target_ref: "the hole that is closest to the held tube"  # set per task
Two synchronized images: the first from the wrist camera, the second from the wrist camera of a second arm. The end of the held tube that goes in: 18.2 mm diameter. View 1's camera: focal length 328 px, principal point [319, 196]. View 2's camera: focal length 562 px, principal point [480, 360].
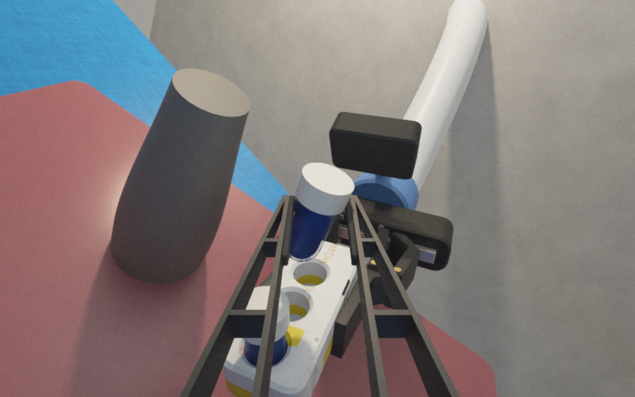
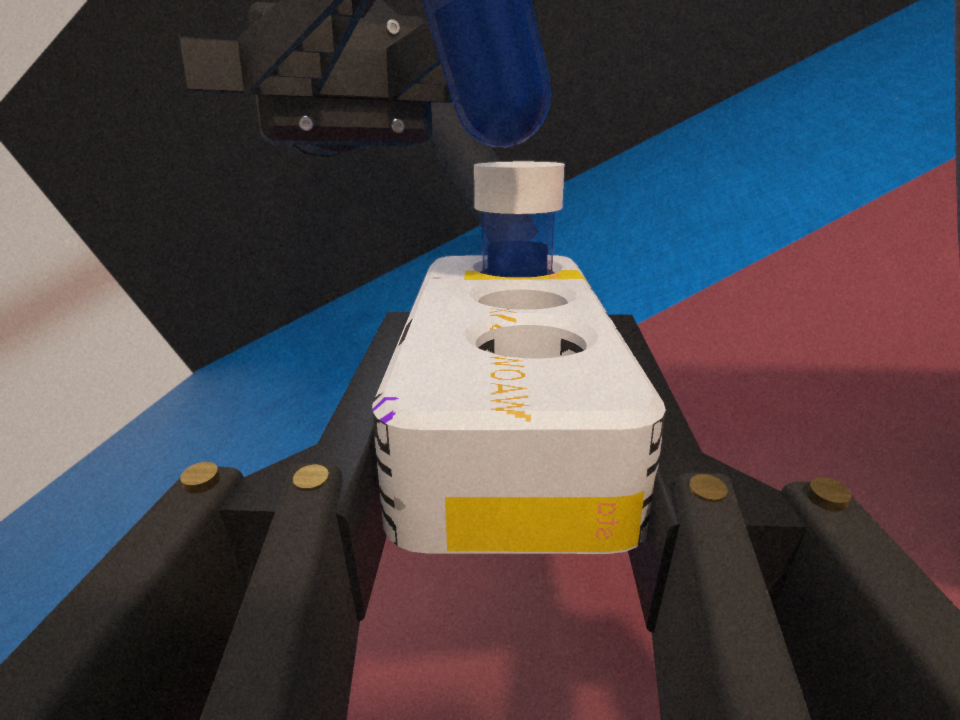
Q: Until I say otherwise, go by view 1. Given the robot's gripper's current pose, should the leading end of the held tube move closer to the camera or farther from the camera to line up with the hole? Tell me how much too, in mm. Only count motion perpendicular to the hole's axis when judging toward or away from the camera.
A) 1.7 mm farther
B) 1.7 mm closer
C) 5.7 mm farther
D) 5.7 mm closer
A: B

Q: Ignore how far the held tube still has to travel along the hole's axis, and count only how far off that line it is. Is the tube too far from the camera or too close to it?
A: Too far from the camera, by 1.7 mm.
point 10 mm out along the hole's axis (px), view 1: [290, 289]

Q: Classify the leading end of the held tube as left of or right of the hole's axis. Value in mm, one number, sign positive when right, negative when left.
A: 3.3

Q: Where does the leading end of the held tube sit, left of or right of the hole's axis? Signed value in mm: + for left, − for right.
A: -3.3
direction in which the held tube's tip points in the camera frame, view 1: [-0.32, 0.78, 0.54]

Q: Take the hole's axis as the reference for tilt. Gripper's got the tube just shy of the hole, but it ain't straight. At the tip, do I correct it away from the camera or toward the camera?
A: Toward

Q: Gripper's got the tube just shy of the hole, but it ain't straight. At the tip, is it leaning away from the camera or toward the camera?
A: Away
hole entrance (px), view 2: [522, 293]
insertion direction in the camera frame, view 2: [0.01, 0.92, 0.39]
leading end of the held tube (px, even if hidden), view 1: [297, 255]
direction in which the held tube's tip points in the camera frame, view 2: [0.30, 0.86, 0.40]
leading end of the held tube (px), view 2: [515, 144]
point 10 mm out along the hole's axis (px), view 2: [523, 247]
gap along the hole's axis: 30.6 mm
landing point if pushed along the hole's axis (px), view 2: [513, 297]
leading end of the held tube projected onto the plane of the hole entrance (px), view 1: [297, 300]
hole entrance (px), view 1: [290, 303]
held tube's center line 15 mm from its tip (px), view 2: [492, 60]

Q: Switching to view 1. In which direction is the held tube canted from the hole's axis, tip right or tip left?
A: left

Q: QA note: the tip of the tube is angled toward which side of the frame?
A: Left
